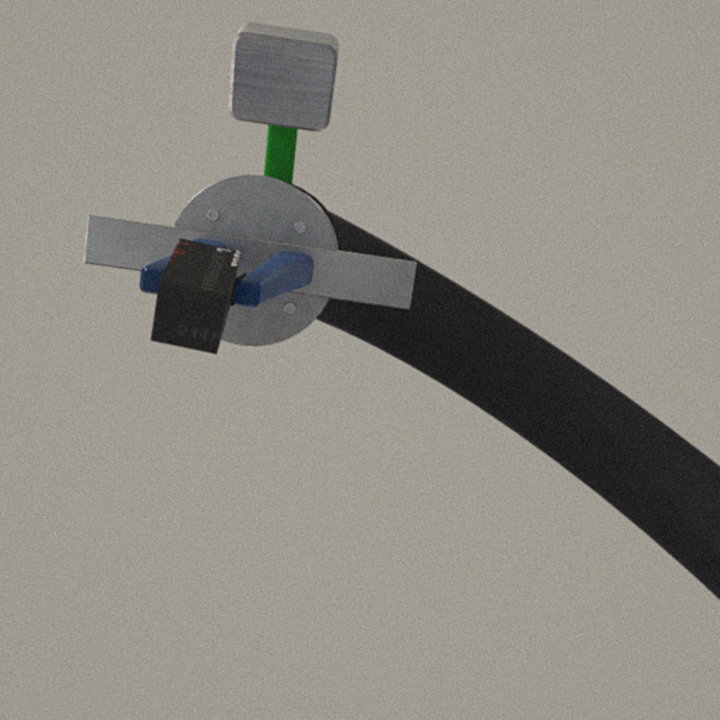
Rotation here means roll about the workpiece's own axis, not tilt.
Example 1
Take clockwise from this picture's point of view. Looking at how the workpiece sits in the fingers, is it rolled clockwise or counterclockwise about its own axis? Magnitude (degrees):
6 degrees clockwise
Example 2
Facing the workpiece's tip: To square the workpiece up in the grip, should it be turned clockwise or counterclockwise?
counterclockwise
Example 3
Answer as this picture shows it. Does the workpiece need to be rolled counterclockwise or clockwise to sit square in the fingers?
counterclockwise
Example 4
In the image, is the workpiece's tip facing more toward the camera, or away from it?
toward
